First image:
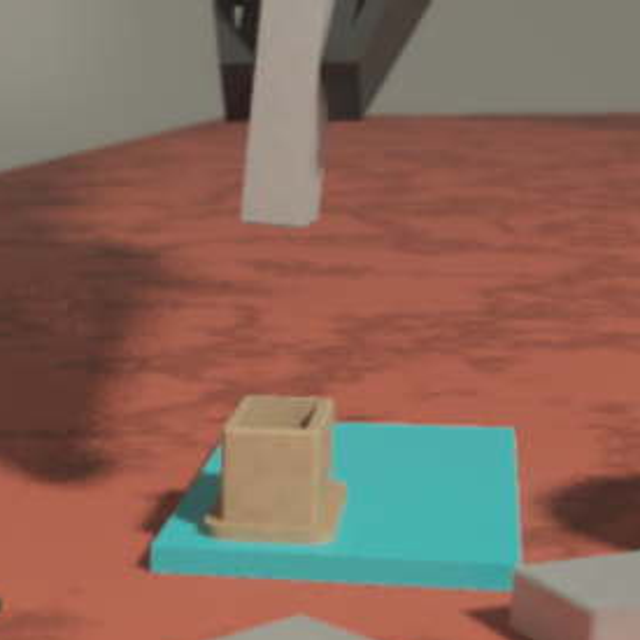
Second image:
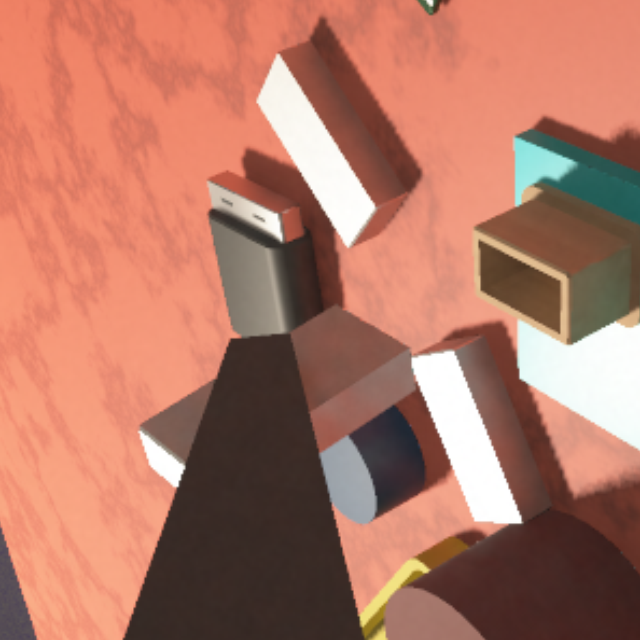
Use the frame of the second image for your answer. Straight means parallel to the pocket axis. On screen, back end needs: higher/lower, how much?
Higher, 5.5°

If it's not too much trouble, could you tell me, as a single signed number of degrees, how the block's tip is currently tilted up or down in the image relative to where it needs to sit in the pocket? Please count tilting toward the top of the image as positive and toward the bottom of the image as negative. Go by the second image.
+5.5°

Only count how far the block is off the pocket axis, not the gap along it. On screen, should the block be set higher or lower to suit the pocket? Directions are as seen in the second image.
lower

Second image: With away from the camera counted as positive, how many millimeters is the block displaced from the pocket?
1.8 mm

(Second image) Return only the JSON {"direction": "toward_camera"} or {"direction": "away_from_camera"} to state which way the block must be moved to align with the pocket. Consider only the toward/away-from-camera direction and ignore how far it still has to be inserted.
{"direction": "toward_camera"}
